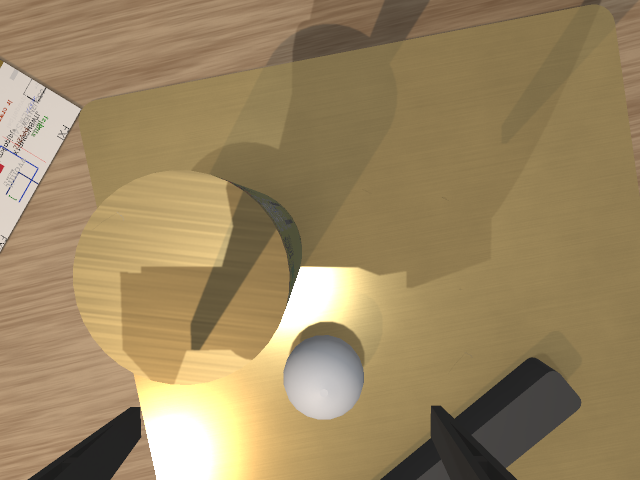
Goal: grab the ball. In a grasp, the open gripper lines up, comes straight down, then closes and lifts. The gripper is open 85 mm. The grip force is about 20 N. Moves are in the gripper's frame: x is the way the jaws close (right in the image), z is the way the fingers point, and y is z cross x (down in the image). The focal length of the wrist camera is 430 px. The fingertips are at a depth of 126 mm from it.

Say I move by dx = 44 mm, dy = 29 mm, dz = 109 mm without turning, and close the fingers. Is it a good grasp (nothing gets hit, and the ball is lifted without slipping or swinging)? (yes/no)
no

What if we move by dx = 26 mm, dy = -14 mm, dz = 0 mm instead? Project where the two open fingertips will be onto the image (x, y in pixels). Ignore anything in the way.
[228, 376] and [519, 375]
